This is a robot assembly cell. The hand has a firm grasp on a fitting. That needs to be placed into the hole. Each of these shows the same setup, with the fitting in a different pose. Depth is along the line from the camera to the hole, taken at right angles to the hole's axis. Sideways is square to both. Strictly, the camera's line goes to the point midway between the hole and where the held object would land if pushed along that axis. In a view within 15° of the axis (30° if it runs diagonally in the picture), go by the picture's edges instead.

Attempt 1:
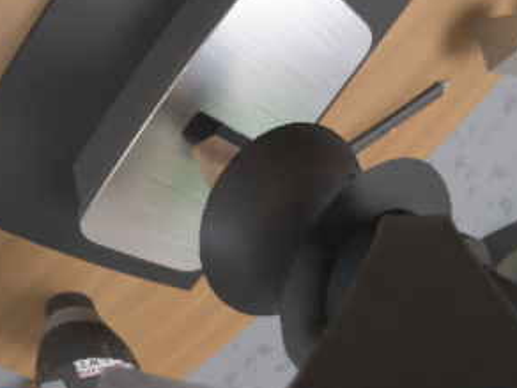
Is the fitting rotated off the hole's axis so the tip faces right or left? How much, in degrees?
13 degrees left

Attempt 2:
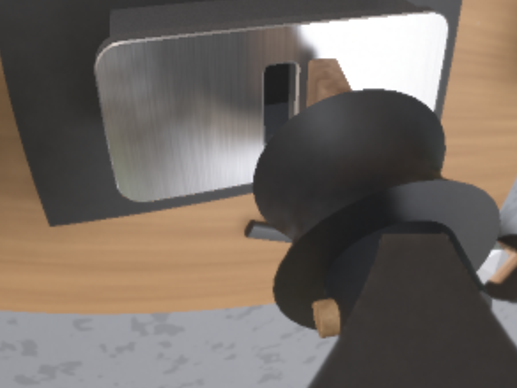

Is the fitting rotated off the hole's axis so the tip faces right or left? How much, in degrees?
12 degrees right

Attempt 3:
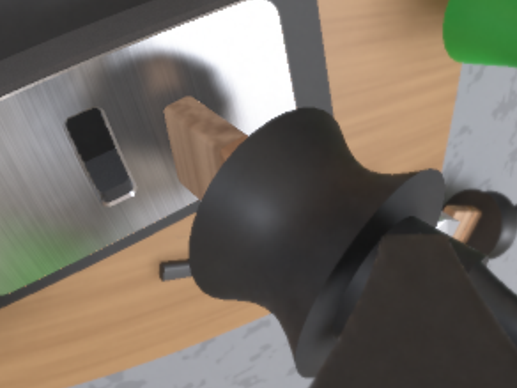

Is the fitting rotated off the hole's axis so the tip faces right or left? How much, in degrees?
11 degrees left

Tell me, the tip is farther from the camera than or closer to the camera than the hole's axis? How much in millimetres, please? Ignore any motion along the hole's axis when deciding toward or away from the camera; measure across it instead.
5 mm farther

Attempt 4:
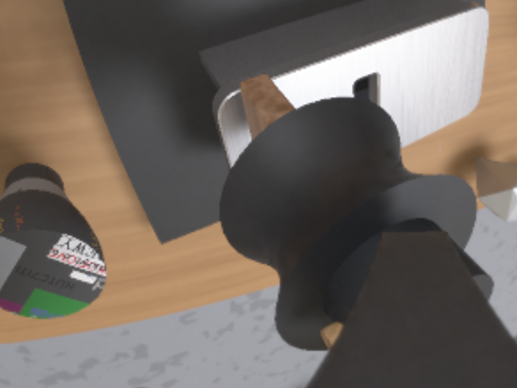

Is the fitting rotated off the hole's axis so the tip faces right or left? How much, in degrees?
0 degrees

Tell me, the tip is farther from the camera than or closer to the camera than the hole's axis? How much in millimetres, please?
27 mm closer

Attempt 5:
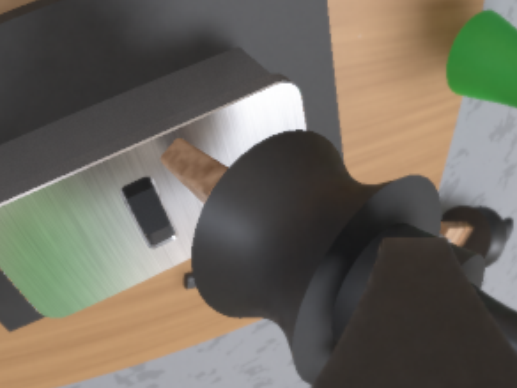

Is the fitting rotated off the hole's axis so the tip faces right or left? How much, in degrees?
15 degrees left

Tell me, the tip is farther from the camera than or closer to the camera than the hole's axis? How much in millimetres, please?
11 mm closer

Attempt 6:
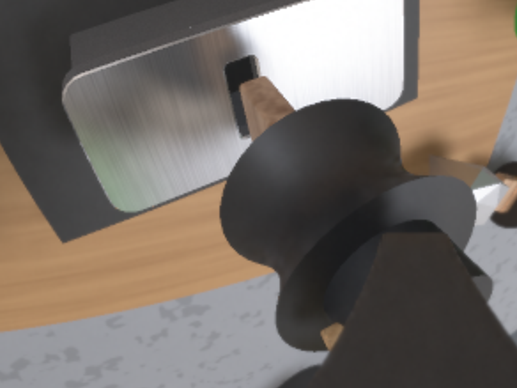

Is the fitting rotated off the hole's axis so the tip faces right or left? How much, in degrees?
0 degrees

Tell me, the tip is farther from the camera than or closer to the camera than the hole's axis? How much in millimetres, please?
0 mm

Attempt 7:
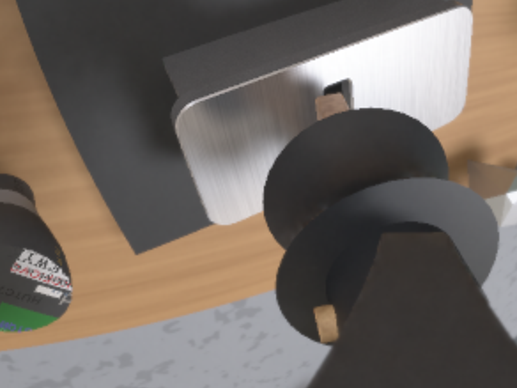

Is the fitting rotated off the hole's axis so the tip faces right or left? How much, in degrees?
11 degrees right

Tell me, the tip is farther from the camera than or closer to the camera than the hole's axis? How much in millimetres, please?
4 mm closer

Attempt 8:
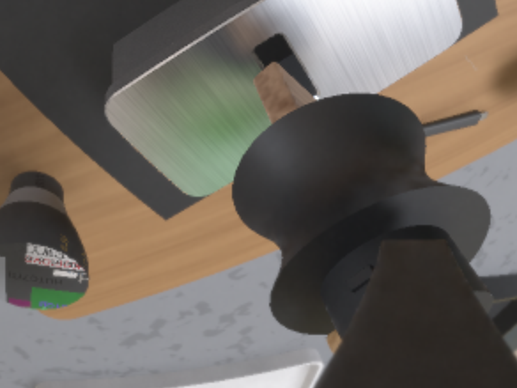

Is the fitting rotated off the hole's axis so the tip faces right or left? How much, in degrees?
0 degrees

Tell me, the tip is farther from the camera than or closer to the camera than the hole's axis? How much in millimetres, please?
1 mm farther
